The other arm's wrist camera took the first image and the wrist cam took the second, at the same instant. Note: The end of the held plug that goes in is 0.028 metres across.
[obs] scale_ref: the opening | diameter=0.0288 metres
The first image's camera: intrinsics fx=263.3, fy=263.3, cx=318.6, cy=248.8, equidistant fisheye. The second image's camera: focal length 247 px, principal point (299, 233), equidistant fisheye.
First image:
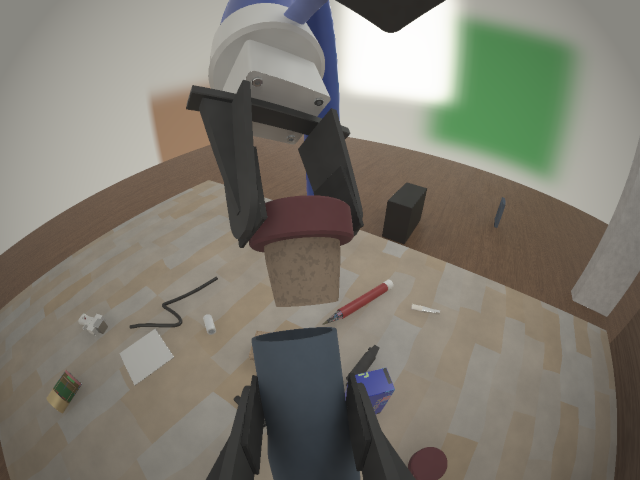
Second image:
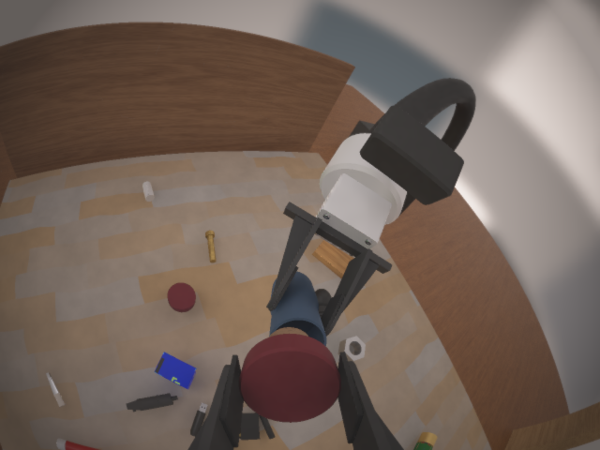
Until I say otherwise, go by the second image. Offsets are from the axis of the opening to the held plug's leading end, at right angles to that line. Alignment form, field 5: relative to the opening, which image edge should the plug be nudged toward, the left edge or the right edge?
Right edge

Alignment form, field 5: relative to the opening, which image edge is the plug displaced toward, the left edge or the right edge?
Left edge

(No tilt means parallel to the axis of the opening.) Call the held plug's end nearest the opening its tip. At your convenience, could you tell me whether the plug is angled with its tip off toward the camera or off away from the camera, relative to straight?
Away

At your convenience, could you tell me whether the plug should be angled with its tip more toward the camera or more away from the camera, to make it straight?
Toward

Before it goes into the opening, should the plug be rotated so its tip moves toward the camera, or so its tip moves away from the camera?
It should be rotated so its tip moves toward the camera.

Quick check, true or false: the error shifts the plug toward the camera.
True
